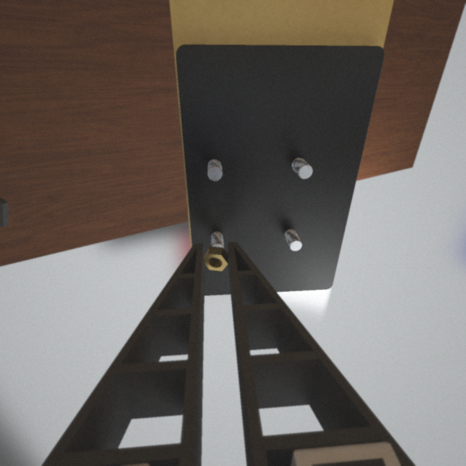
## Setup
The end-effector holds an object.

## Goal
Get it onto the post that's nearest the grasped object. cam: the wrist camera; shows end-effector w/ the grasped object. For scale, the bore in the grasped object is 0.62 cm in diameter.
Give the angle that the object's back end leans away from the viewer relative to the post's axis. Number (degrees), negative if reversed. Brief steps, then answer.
Leading end at x=217, y=254
10 mm back along its center line: x=212, y=271
If it were straight, that would be at x=218, y=268
The difference has a component of 3.4 px away from the viewer
At about 1.97 px/mm, that's 3.4 / 1.97 = 1.7 mm
Its back end leans asin(1.7 / 10) = 10° that way, so its leading end points toward the viewer
Answer: +10
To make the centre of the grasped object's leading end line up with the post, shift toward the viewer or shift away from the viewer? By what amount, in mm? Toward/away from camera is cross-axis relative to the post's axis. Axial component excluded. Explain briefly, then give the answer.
Leading end at x=217, y=254, post at x=217, y=249
Gap along the axis ≈ 6.3 mm
Pushed straight on, it lands at x=217, y=246
Its miss has a component of 2.2 px toward the viewer
Scale that way ≈ 1.84 px/mm
Offset = 2.2 / 1.84 = 1.2 mm
Answer: away, 1.2 mm
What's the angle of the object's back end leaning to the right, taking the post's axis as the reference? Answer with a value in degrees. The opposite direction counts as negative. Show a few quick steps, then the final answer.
Leading end at x=217, y=254
10 mm back along its center line: x=212, y=271
If it were straight, that would be at x=218, y=268
The difference has a component of 5.7 px to the left
At about 2.44 px/mm, that's 5.7 / 2.44 = 2.3 mm
Its back end leans asin(2.3 / 10) = 13° that way, so its leading end points to the right
Answer: -13
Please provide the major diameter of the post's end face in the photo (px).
12 px
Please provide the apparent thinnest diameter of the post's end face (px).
11 px
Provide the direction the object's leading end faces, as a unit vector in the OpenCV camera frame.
[0.16, -0.64, 0.76]
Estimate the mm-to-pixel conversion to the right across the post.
2.2
